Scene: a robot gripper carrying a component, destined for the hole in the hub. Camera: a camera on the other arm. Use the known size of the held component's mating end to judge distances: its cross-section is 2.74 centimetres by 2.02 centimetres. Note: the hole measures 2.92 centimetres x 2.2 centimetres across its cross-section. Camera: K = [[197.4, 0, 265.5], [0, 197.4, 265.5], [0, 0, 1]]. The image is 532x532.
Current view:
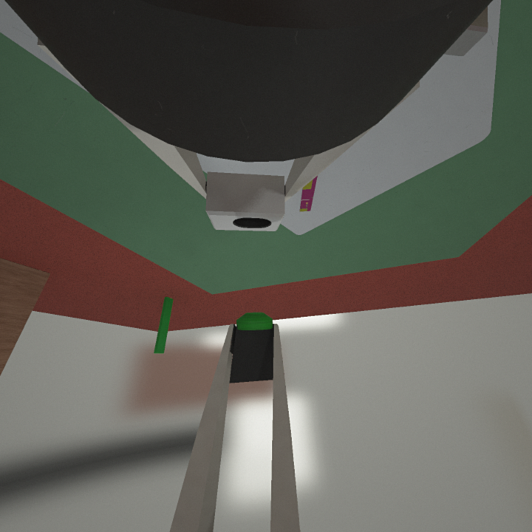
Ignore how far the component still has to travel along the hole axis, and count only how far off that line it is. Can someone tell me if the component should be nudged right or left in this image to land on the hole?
It should be nudged left.
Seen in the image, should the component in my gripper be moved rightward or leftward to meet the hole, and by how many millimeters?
Leftward, 2.0 mm
